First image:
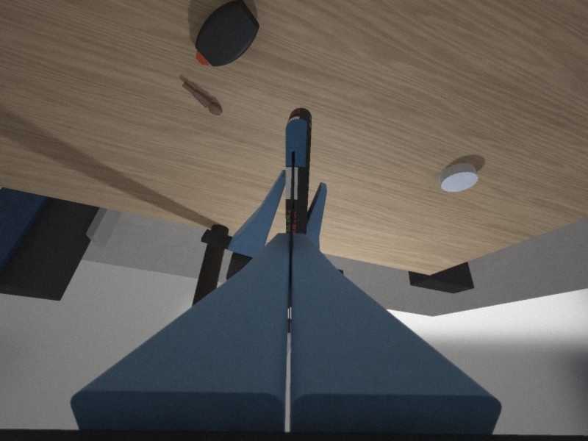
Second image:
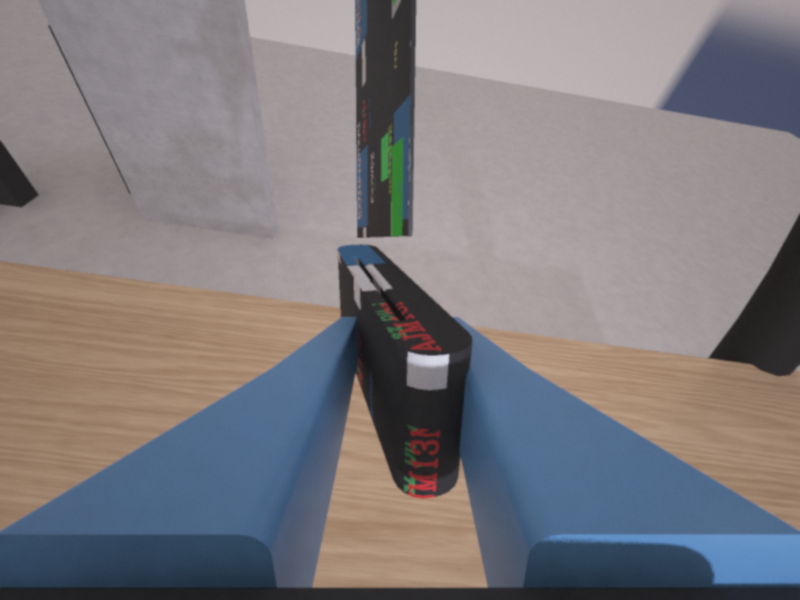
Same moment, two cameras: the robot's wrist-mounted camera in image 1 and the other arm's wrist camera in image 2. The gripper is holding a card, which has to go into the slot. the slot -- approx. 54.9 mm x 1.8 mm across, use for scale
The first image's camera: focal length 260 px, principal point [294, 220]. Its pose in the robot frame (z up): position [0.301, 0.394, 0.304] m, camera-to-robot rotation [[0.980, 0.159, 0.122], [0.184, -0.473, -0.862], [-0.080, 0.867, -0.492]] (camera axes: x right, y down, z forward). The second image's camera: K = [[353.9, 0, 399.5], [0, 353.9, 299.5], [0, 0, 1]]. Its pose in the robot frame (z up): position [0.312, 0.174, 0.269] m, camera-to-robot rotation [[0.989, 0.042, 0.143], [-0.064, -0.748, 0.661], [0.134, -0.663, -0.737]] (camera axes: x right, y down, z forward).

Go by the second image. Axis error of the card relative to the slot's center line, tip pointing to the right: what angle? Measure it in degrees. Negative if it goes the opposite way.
-1
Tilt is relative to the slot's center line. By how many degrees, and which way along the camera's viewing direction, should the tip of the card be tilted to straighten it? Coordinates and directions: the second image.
12° away from the camera
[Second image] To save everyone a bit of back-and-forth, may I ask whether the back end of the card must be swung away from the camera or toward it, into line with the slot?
Toward
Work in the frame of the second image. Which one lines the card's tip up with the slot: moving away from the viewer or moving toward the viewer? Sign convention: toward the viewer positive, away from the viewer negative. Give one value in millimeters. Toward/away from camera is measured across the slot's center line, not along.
-2
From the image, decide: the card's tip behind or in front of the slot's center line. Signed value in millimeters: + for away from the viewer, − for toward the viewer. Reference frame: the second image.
-2
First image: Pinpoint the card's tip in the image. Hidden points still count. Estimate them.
[291, 202]
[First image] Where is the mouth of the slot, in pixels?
[292, 190]
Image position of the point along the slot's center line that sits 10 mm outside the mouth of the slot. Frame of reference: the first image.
[291, 196]
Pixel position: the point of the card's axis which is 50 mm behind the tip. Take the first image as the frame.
[291, 233]
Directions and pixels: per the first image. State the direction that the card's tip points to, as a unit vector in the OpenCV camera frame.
[0.00, -0.37, 0.93]
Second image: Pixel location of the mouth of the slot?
[374, 280]
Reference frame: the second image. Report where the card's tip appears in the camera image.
[377, 237]
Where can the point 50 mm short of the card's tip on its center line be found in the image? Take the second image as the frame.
[377, 31]
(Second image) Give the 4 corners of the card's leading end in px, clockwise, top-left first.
[357, 238], [406, 236], [410, 236], [360, 238]
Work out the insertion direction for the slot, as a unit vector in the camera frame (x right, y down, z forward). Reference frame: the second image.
[-0.02, 0.93, 0.37]
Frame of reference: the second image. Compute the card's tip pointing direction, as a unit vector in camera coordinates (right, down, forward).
[-0.01, 0.99, 0.16]
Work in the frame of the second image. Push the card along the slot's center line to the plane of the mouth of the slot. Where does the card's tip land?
[377, 283]
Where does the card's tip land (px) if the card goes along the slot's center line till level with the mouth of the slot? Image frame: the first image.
[293, 193]
